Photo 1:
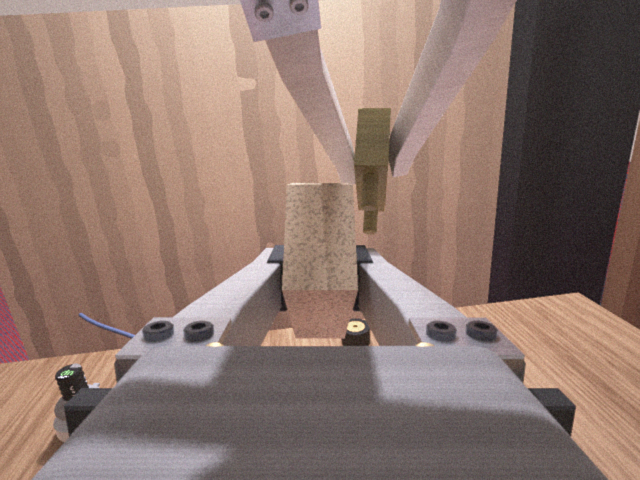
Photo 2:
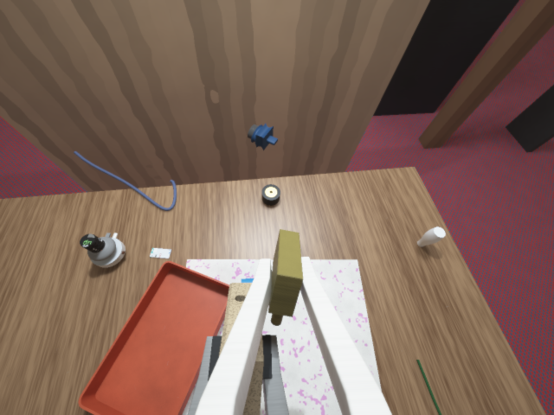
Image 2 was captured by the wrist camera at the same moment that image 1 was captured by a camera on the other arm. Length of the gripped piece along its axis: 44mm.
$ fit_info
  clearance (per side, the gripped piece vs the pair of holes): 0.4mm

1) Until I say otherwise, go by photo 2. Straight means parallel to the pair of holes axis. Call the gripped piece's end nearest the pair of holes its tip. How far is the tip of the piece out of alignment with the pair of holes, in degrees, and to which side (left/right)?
6 degrees, left

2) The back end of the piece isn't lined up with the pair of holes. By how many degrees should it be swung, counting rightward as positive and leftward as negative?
-6°

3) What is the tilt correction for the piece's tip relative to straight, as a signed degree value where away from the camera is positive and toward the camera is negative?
-9°

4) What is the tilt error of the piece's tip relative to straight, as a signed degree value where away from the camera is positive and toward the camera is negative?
+9°

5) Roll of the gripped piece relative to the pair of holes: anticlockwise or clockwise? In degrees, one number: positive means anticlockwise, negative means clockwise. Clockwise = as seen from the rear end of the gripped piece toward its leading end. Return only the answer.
-7

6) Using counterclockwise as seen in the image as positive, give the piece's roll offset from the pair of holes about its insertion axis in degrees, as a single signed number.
-7

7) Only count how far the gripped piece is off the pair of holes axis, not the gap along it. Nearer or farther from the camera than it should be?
farther

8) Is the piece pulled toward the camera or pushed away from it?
pushed

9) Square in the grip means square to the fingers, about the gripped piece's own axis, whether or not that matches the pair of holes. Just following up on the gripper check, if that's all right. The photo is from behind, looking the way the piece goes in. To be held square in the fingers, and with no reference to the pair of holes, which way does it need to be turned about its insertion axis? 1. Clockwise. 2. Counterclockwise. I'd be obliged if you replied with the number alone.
2

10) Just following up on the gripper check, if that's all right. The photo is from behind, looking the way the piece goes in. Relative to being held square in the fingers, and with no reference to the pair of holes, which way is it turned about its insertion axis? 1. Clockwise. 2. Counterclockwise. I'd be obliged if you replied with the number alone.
1
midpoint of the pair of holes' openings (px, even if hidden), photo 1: [314, 225]
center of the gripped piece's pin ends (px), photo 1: [369, 221]
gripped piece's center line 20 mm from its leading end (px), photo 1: [371, 182]
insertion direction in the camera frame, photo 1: [0.00, 0.90, -0.44]
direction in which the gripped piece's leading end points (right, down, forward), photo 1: [-0.10, 0.95, -0.29]
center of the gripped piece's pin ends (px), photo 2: [276, 302]
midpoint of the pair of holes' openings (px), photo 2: [239, 313]
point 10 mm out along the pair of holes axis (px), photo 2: [240, 300]
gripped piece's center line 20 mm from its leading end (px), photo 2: [282, 279]
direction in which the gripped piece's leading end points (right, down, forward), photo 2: [-0.18, 0.90, 0.39]
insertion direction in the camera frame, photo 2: [-0.07, 0.97, 0.25]
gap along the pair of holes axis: 4.5 mm
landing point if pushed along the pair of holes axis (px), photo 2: [276, 307]
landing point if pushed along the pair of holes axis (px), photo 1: [369, 230]

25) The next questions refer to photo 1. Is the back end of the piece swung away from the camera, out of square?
No

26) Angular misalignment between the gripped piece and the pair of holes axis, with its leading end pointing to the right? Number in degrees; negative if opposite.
-6

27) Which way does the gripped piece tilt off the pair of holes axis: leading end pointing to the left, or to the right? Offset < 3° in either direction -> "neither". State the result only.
left

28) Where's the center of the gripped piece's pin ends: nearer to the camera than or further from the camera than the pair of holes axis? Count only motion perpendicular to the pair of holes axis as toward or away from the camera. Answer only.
further

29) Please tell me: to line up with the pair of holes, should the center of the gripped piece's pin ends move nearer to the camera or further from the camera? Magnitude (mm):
6.6 mm nearer
